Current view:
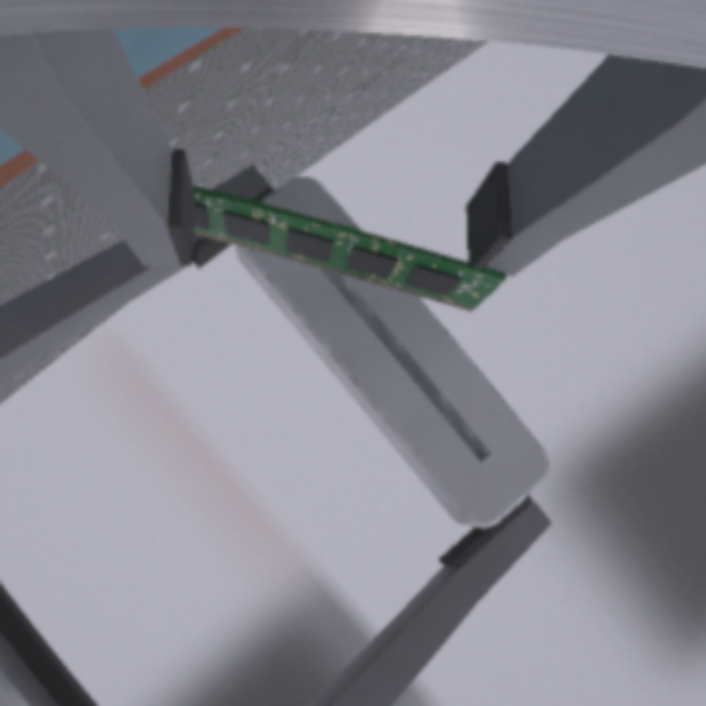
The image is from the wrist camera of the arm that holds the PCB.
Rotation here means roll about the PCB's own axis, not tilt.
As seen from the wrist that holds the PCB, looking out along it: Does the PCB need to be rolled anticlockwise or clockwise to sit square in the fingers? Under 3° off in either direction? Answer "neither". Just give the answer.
anticlockwise

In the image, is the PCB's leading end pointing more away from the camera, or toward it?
away
